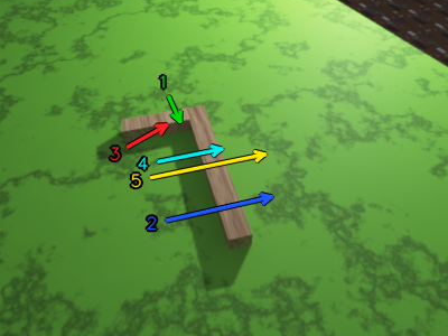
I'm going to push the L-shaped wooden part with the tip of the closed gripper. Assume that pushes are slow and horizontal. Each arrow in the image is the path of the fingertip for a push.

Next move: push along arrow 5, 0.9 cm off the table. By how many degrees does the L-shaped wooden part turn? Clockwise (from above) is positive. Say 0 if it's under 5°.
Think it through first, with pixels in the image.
The push goes from (151, 177) to (264, 154).
In the image, it goes mostly right.
The center of mass is at (195, 153).
The push's line passes below the center of mass.
Pushing right, below the center of mass, turns it counterclockwise.
Answer: -30
